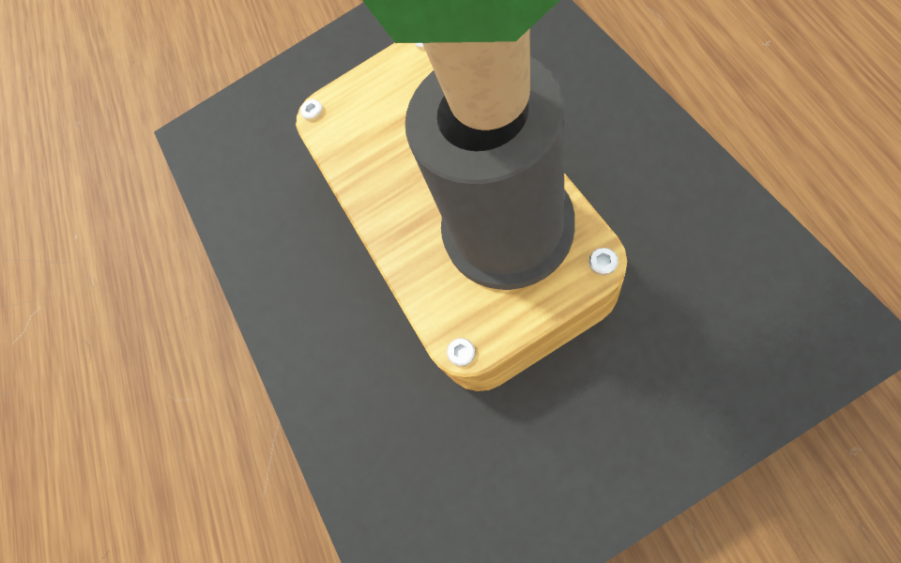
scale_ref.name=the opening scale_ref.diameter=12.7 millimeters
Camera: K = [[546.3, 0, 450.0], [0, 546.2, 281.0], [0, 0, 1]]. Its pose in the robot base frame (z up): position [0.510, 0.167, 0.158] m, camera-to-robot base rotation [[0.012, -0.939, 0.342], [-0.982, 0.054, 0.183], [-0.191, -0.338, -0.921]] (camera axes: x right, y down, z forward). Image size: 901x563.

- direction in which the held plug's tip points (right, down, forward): [0.18, 0.22, 0.96]
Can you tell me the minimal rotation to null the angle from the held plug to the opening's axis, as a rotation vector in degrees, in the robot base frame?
[-1, 7, 0]
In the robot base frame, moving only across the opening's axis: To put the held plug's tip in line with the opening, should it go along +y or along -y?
+y
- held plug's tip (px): [488, 92]
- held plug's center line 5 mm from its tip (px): [483, 69]
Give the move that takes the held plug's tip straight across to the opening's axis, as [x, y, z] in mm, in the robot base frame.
[0.1, 1.4, 0.0]
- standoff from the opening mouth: 3.9 mm
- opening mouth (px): [482, 111]
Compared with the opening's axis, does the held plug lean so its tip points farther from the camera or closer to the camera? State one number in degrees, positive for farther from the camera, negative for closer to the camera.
7
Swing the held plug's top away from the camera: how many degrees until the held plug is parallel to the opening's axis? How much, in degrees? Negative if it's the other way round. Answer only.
7
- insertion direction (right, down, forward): [0.19, 0.34, 0.92]
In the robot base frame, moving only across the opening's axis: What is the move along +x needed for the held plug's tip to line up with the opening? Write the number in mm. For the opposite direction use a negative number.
0.1
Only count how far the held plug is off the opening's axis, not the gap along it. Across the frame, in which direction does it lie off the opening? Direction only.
right
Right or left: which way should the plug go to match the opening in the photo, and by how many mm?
Left, 1.3 mm
